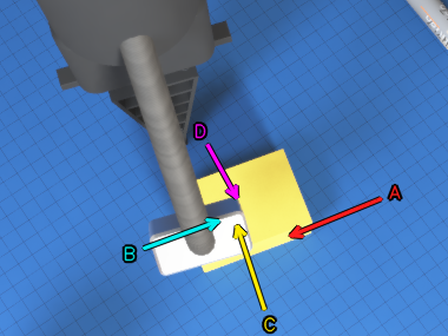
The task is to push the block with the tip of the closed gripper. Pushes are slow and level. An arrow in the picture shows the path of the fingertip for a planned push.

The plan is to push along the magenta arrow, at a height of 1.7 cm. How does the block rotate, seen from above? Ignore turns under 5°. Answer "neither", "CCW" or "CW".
neither
